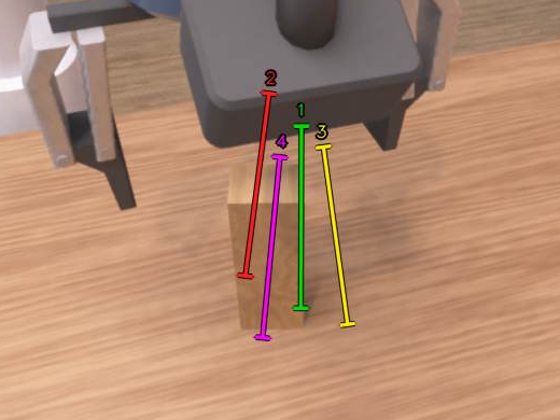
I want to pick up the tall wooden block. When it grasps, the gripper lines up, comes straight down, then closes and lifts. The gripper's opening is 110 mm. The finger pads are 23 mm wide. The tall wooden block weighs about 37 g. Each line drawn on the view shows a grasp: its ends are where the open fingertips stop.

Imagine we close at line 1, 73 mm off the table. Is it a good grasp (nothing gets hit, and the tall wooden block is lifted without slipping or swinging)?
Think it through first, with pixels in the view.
Open fingertips: [300, 308] and [301, 125]
Way in: clear.
The fingers overlap it by 11 mm from their tips.
Width at the pads: 24 mm
Once gripped, the pads press on it head-on.
Weight: about 37 g
Center of mass: [269, 253], 11 mm horizontally from the middle of where it's gripped
The pads can hold that.
Answer: Yes
